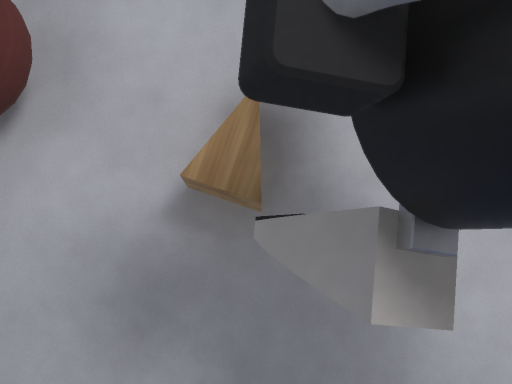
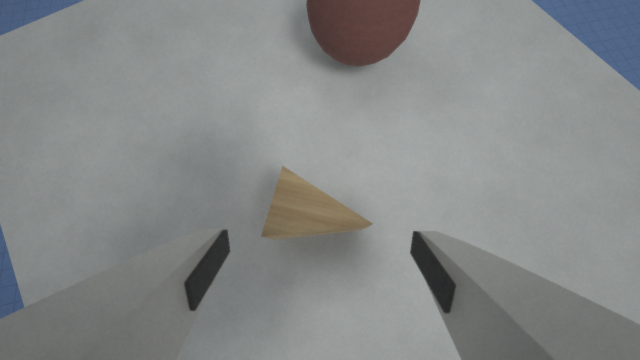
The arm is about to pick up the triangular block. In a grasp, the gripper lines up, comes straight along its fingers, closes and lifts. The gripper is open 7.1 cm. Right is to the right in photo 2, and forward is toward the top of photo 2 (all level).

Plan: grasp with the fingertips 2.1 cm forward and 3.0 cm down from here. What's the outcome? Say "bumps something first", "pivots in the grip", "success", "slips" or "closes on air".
success

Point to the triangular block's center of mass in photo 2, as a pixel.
(307, 212)
